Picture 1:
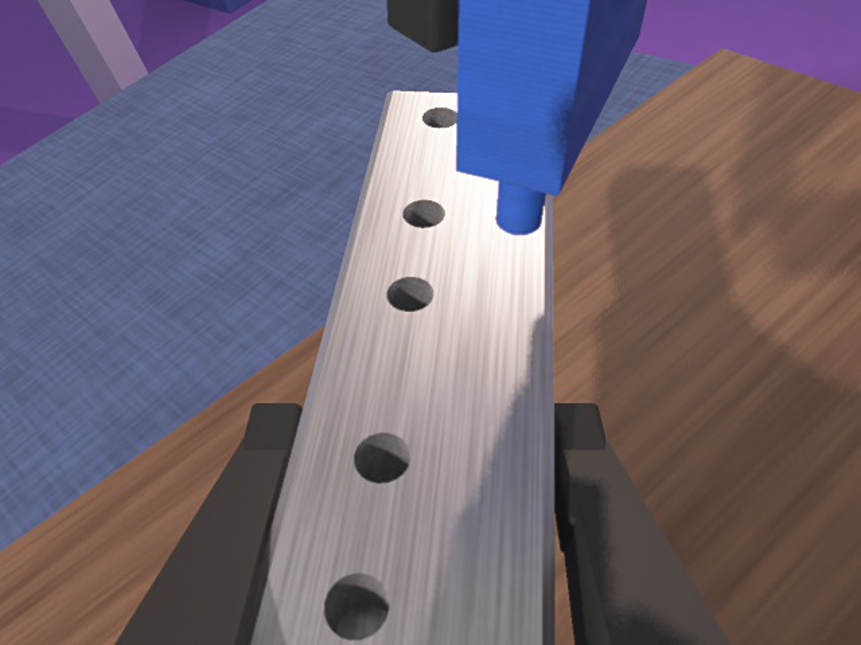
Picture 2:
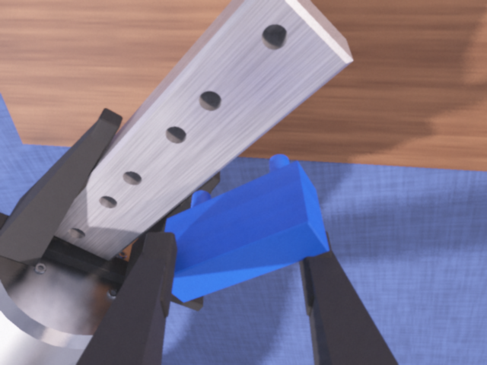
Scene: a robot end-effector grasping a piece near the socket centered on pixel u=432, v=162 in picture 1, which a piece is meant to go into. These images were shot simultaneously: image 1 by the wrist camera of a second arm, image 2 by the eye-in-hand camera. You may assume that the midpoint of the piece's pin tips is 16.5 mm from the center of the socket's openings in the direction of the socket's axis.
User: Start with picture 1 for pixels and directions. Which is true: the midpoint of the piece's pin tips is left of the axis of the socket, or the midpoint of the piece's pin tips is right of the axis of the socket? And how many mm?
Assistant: 19.0 mm right
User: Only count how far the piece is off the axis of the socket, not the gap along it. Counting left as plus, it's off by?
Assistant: -19.0 mm
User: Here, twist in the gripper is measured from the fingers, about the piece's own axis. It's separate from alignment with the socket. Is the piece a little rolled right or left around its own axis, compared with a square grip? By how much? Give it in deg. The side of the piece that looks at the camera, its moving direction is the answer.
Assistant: 30.6° right
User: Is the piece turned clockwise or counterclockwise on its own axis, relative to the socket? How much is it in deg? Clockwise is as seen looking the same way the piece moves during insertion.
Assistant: 17.0° clockwise
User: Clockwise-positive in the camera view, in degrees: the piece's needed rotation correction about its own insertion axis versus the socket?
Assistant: -17.0°
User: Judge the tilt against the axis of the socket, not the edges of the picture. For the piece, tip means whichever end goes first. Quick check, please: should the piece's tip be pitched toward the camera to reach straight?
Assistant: No
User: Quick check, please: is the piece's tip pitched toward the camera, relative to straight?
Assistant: Yes
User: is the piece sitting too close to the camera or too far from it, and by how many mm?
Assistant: too close to the camera, 21.8 mm
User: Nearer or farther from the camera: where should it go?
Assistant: farther
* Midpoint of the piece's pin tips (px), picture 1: [549, 167]
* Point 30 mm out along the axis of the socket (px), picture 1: [430, 1]
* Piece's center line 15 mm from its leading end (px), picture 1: [563, 69]
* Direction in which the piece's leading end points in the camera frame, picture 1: [0.00, 0.69, 0.72]
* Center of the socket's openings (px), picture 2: [240, 71]
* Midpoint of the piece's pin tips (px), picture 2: [238, 179]
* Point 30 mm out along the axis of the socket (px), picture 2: [234, 131]
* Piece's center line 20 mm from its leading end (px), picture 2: [239, 225]
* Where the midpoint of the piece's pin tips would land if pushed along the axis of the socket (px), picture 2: [241, 146]
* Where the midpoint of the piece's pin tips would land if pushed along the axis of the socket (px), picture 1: [537, 248]
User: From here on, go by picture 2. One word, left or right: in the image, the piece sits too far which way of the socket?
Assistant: right
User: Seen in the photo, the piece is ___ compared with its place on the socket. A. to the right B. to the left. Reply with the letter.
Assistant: A
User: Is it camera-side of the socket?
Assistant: No.
